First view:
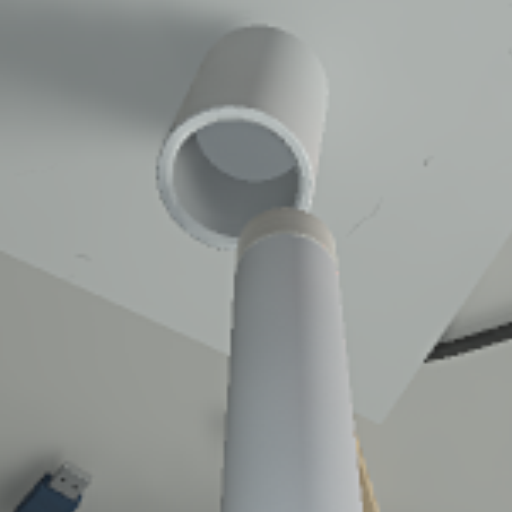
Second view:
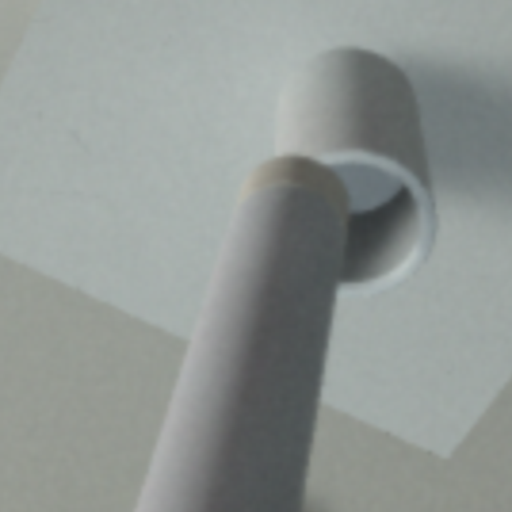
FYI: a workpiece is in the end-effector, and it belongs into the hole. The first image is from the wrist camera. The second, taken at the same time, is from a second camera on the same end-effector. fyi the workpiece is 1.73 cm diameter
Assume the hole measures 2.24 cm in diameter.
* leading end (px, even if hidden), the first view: [286, 250]
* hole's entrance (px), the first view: [235, 182]
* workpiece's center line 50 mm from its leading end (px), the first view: [289, 413]
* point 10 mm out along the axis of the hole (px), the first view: [227, 206]
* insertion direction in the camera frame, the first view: [0.00, -0.54, 0.84]
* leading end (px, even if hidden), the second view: [295, 202]
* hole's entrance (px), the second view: [353, 226]
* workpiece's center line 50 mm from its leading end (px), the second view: [250, 387]
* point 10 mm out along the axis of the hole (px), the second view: [354, 256]
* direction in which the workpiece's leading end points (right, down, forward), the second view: [0.09, -0.54, 0.84]
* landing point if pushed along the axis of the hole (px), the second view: [296, 178]
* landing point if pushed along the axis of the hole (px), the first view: [290, 228]
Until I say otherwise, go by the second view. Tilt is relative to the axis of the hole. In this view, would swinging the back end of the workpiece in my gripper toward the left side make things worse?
Yes
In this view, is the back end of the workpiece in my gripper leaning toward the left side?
Yes
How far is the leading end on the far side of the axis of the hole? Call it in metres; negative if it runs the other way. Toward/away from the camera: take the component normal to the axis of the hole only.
-0.0090
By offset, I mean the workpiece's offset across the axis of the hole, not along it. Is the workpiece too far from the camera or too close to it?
Too close to the camera, by 9.0 mm.
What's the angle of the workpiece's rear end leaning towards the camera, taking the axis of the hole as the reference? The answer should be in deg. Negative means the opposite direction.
0
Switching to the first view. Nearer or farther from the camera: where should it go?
nearer
